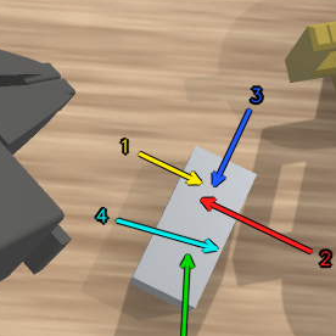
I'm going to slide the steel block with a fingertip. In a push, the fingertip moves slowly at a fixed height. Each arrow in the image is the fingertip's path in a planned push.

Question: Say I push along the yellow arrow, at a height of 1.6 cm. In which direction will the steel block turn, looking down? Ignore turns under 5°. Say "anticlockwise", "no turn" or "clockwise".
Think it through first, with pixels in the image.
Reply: The push goes from [140, 154] to [199, 182].
In the image, it goes mostly right.
The center of mass is at [191, 230].
The push's line passes above the center of mass.
Pushing right, above the center of mass, turns it clockwise.
Answer: clockwise
